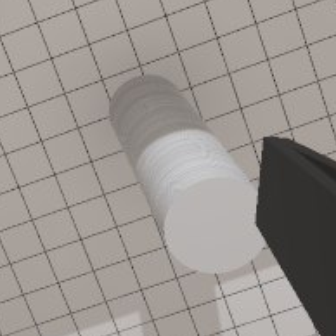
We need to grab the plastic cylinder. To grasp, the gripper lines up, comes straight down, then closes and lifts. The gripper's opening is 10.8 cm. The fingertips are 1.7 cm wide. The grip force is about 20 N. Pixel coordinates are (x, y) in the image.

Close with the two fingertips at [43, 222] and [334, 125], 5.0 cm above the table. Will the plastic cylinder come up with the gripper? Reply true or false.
true
